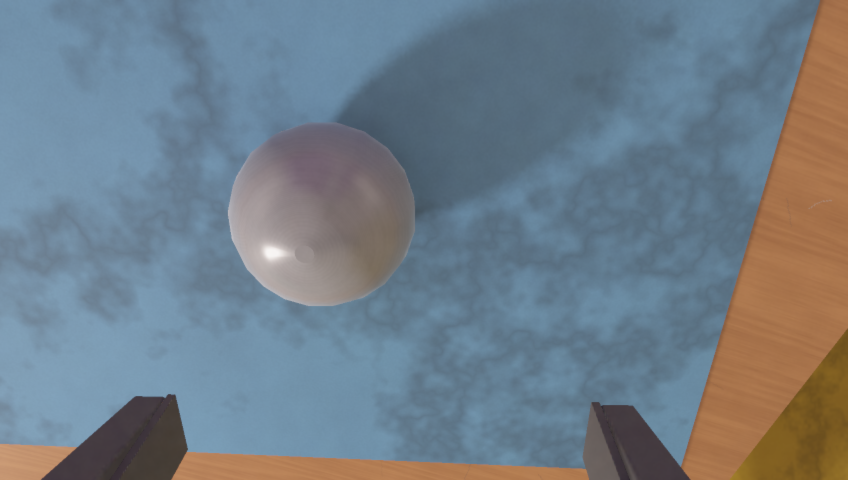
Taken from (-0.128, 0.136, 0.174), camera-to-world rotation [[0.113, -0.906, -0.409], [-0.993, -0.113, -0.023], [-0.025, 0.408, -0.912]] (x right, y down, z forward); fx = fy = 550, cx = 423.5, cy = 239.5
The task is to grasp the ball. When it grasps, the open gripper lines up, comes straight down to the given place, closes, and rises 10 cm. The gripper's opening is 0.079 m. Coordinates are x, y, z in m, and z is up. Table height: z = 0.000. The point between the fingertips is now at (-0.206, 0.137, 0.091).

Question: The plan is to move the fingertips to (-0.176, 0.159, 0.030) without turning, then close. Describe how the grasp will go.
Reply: It's held firmly, and lifts cleanly.
